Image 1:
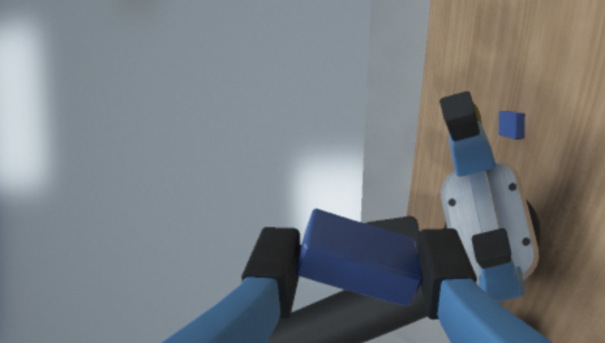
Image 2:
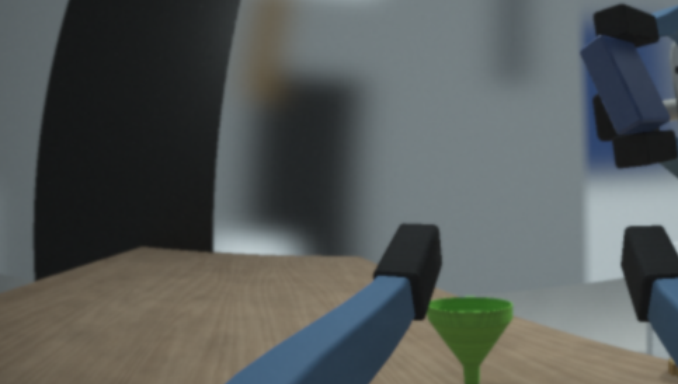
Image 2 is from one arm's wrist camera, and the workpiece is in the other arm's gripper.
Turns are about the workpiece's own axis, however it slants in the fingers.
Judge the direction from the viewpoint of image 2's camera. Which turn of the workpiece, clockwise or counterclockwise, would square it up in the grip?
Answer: clockwise
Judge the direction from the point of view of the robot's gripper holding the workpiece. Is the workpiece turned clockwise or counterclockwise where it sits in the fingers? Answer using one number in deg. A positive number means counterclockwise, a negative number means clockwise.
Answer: -19
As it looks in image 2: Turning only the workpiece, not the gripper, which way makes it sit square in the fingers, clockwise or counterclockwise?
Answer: clockwise
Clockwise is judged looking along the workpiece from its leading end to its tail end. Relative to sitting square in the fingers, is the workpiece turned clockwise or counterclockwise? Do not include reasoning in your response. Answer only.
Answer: counterclockwise
